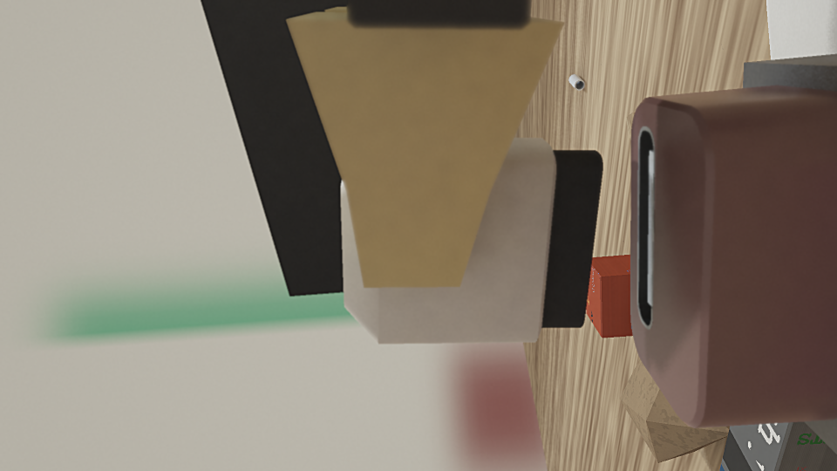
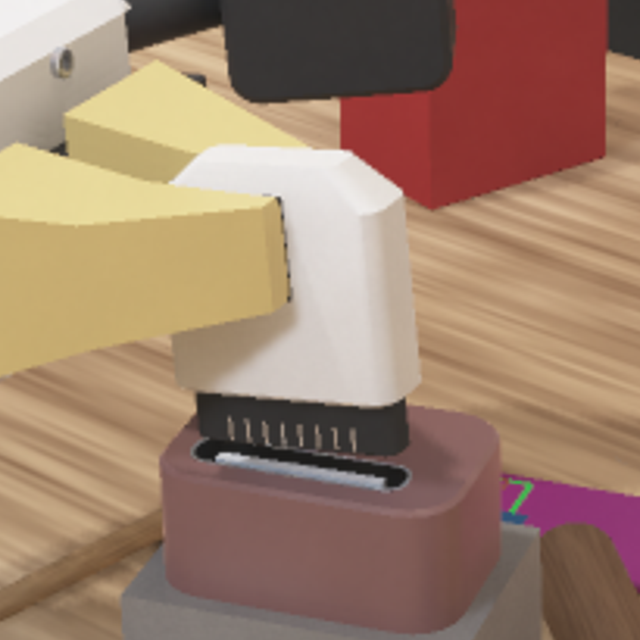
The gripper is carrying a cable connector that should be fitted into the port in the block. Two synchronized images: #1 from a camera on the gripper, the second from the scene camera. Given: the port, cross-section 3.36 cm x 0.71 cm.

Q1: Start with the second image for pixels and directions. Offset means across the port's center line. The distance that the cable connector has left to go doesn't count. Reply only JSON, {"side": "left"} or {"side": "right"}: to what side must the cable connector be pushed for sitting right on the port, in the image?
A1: {"side": "left"}
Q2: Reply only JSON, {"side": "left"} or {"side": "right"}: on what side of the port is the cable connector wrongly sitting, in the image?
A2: {"side": "right"}
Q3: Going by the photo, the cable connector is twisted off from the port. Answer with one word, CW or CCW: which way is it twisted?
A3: CW
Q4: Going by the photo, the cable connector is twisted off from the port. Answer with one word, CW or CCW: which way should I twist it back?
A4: CCW
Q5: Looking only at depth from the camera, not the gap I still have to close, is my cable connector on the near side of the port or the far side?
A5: It's on the near side.
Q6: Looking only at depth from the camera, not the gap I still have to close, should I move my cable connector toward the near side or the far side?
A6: Toward the far side.
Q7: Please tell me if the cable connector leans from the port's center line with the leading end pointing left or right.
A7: right
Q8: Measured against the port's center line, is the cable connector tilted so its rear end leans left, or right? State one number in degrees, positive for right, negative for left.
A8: -4
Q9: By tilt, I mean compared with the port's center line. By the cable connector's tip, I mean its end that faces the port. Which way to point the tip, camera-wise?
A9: Away from the camera.
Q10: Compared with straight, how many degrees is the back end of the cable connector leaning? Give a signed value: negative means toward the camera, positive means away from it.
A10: +6°
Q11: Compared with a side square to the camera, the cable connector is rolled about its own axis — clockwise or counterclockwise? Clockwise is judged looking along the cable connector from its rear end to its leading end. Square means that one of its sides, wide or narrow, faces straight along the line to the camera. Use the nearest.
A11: clockwise
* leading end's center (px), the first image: (588, 242)
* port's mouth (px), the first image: (645, 230)
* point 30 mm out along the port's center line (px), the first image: (467, 245)
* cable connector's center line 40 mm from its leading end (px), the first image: (366, 243)
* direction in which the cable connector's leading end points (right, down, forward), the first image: [1.00, 0.00, 0.04]
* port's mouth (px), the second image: (300, 463)
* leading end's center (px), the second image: (303, 439)
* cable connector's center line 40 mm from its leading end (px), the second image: (276, 182)
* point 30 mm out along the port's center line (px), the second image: (293, 283)
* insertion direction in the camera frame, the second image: [0.05, 0.93, 0.37]
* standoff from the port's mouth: 8 mm
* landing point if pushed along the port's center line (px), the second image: (305, 487)
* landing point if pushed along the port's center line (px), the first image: (633, 238)
